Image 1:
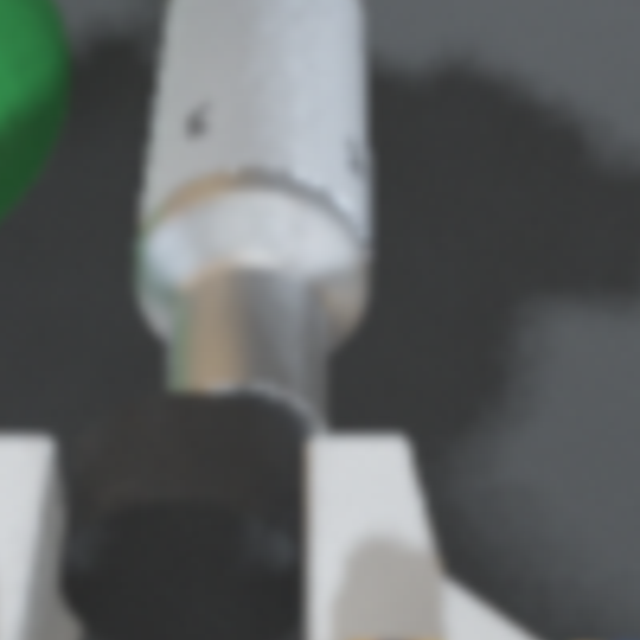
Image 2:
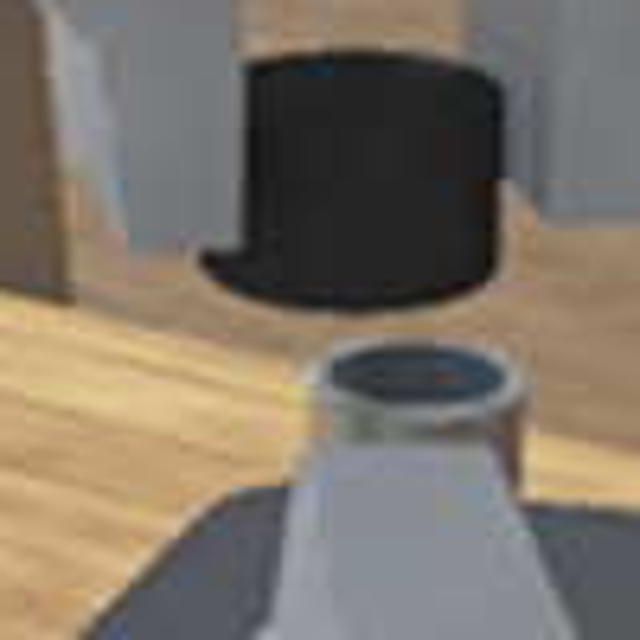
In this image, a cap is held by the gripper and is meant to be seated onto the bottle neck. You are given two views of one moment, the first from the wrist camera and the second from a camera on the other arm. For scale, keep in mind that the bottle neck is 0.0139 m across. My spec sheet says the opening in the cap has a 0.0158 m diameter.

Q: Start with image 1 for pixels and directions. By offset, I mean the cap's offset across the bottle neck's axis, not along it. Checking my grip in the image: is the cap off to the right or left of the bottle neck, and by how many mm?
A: Left, 4.0 mm
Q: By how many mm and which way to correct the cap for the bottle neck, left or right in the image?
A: 4.0 mm right
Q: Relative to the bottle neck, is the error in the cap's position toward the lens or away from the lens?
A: Toward the lens
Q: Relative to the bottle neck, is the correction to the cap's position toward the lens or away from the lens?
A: Away from the lens
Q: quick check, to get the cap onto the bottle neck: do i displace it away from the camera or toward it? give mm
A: away from the camera, 2.9 mm
